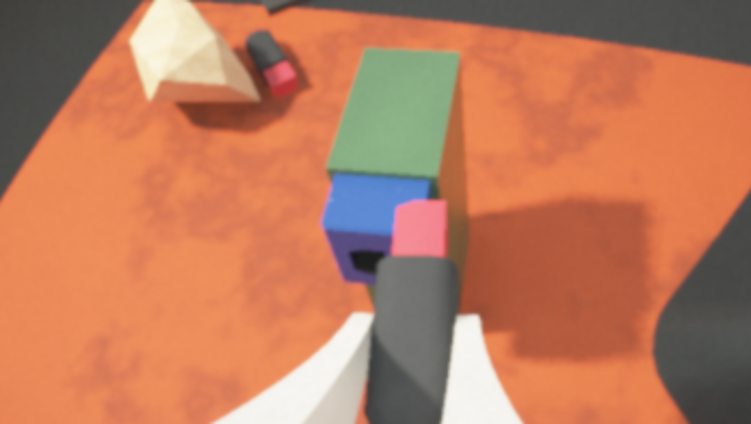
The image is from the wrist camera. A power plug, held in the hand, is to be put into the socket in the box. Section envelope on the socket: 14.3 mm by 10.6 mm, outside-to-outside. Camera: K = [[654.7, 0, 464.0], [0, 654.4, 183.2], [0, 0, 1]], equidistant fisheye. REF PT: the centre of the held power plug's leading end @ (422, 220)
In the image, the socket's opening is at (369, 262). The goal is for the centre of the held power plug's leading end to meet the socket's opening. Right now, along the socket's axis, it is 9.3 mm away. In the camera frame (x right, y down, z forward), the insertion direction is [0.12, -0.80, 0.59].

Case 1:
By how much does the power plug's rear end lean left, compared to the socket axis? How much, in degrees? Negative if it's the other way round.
-5

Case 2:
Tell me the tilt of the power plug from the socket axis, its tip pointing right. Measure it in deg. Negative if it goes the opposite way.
-5

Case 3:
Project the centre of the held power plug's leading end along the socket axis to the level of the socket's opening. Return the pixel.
(429, 186)

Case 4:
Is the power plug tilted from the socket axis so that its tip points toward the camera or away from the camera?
Away

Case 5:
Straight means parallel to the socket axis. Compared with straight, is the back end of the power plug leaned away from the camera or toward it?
Toward the camera

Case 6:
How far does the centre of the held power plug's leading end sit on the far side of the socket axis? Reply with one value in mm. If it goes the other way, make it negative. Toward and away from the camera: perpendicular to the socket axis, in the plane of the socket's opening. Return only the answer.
-41.9

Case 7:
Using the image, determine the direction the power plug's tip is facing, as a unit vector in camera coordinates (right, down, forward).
[0.02, -0.77, 0.64]

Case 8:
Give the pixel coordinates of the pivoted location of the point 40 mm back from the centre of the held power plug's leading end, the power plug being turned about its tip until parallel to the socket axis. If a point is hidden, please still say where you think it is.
(391, 395)

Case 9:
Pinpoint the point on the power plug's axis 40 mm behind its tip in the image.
(411, 393)

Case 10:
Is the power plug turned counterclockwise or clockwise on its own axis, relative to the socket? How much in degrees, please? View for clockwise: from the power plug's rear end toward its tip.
Clockwise, 1°

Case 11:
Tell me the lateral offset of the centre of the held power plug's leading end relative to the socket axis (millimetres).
43.2 mm
